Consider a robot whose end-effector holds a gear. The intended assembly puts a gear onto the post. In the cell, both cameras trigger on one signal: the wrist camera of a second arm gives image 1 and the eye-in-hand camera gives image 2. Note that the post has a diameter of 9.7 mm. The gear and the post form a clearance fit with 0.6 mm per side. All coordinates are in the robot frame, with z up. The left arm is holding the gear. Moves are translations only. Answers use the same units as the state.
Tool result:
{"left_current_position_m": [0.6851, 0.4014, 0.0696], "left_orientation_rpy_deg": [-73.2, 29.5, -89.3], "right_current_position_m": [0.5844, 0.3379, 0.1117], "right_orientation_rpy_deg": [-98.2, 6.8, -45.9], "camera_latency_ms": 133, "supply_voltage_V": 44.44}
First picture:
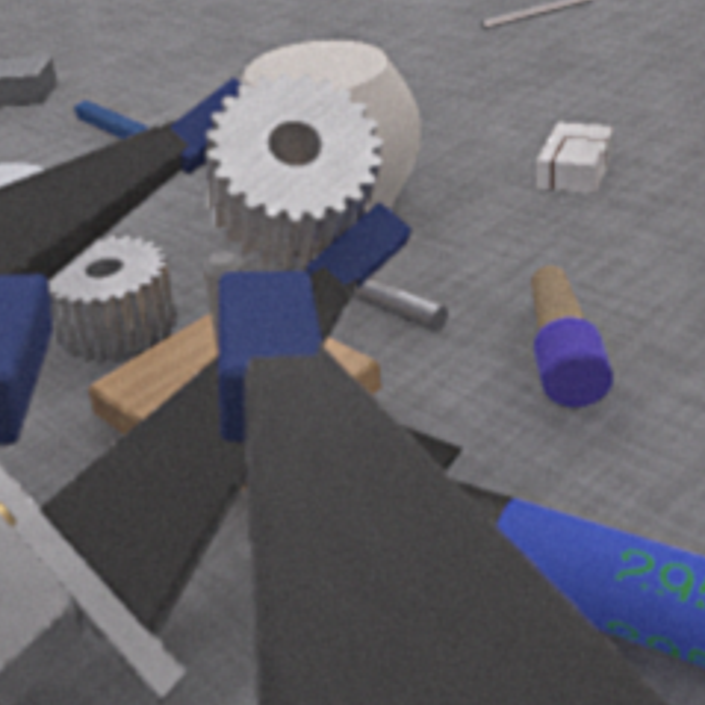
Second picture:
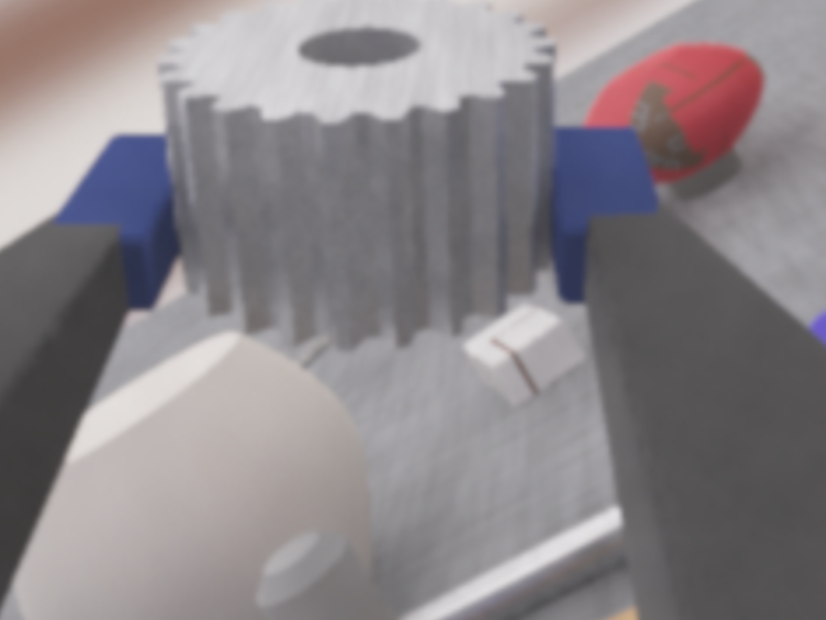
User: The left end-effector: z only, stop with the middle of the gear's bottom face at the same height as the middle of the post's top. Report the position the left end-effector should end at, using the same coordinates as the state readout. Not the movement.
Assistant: [0.6851, 0.4014, 0.0488]
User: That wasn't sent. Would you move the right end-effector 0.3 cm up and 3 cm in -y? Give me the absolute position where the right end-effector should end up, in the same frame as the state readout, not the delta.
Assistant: [0.5844, 0.3079, 0.1147]
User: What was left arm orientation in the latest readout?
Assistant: [-73.2, 29.5, -89.3]
